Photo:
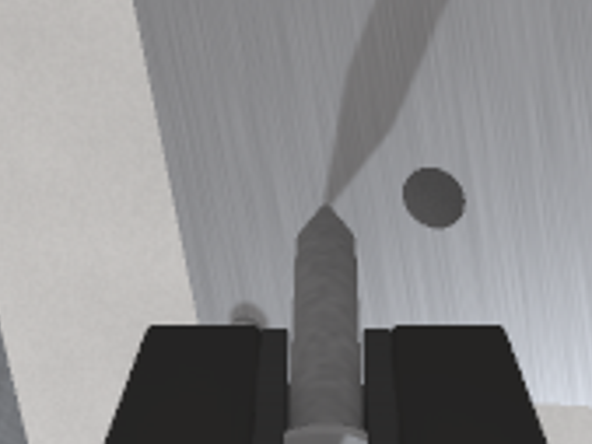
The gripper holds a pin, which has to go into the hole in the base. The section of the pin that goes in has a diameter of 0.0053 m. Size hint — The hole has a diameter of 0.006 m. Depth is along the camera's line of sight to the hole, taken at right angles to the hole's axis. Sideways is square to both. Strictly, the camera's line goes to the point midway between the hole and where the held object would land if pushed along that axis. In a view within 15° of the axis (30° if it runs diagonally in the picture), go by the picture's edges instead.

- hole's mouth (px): [433, 198]
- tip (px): [325, 207]
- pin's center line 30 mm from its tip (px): [325, 377]
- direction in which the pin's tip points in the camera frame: [0.00, -0.34, 0.94]
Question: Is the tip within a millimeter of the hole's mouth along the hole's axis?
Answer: yes
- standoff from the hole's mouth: 0.3 mm
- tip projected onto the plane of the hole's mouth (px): [327, 206]
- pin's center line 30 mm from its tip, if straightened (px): [168, 357]
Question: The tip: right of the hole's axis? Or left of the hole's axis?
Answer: left
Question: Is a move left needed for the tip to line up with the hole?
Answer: no
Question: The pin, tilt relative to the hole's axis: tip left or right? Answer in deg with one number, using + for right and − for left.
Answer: -18.4
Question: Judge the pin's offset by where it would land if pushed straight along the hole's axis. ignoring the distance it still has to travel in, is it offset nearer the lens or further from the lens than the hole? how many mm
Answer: further from the lens, 8.7 mm
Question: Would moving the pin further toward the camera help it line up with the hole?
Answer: Yes
